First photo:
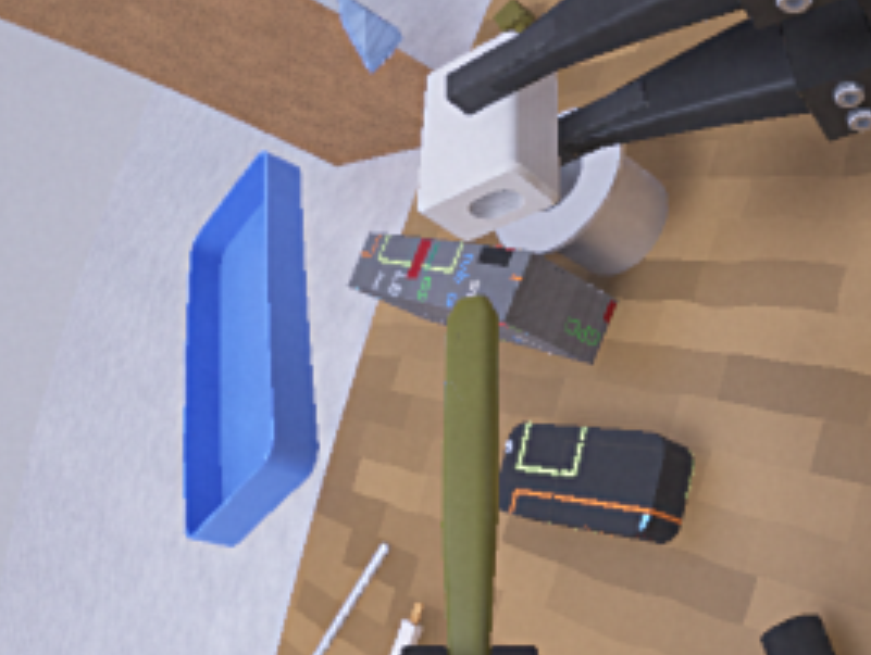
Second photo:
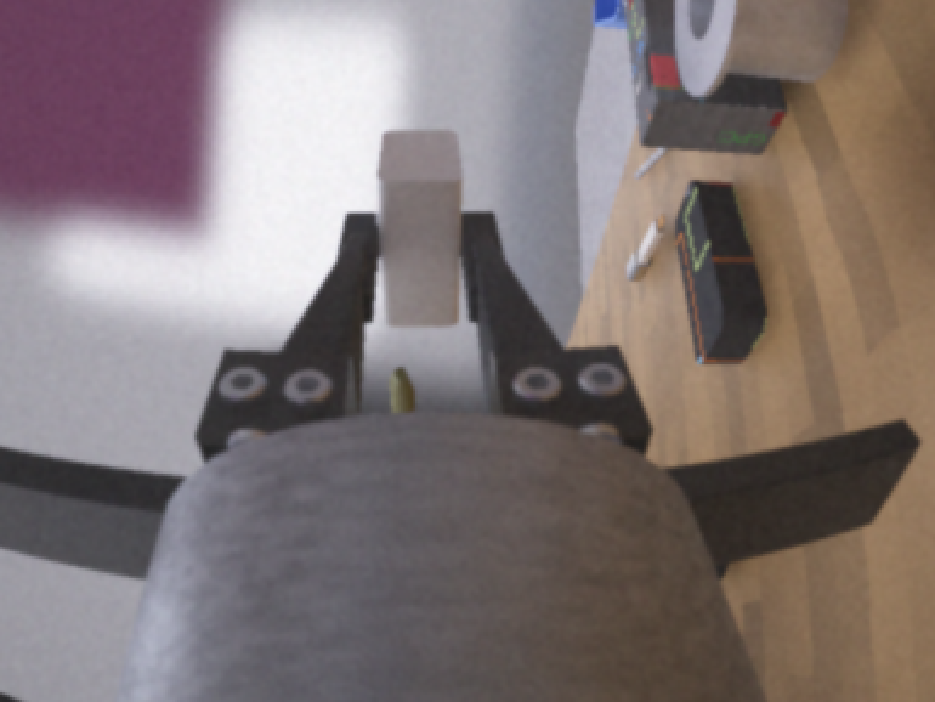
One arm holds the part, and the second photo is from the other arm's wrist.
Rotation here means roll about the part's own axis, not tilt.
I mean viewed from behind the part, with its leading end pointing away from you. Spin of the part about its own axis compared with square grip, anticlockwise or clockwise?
anticlockwise

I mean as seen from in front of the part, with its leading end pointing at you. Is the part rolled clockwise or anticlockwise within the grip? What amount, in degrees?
clockwise, 24°

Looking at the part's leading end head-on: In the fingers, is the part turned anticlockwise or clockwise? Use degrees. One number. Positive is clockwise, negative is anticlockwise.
24

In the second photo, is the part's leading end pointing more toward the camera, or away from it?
toward
